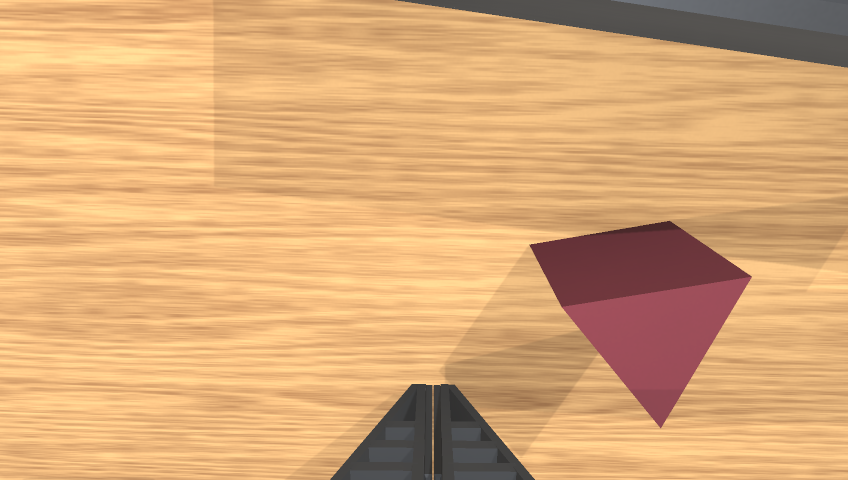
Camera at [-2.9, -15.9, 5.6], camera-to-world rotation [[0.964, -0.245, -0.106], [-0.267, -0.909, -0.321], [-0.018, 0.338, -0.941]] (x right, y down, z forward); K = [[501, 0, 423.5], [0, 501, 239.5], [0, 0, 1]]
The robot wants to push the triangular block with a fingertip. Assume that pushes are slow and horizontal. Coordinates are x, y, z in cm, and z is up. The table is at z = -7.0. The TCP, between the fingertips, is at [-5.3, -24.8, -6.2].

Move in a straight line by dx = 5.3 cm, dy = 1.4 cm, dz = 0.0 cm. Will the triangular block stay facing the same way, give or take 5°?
No.

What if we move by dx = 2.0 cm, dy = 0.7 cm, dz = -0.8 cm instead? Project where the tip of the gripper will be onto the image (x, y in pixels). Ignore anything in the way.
[492, 353]
